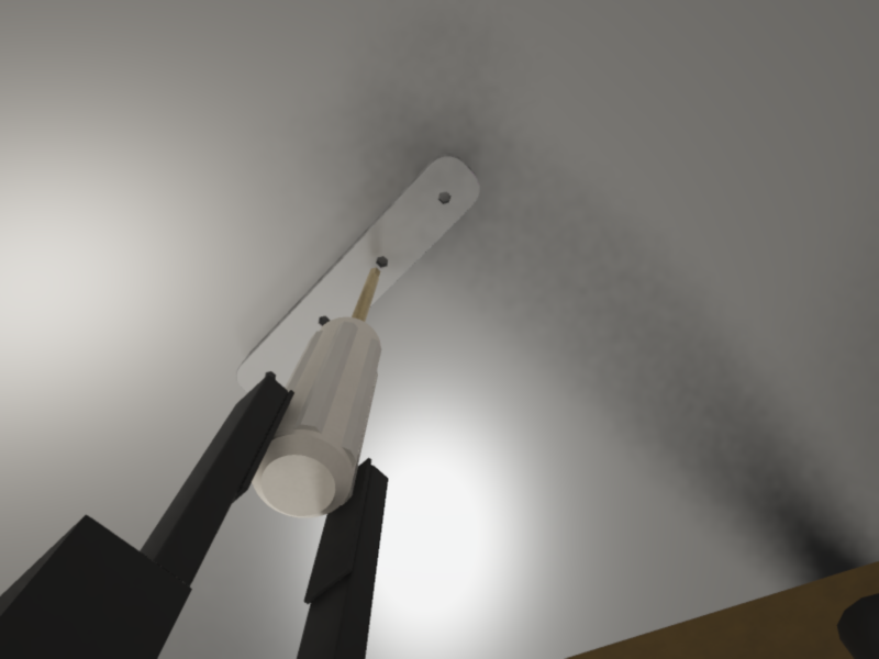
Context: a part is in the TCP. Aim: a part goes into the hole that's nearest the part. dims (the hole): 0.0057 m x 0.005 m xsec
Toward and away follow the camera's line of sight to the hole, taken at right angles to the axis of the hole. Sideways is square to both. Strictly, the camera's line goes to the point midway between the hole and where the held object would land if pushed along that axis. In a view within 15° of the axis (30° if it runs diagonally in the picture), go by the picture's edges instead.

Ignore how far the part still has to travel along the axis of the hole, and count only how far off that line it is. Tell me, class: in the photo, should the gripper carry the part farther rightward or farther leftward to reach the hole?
It should carry it farther rightward.
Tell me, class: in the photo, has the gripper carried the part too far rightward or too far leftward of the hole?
It has carried it too far leftward.
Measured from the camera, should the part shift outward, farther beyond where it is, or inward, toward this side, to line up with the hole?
Inward
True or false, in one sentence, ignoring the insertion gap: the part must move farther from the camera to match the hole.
False, it must not move farther from the camera.
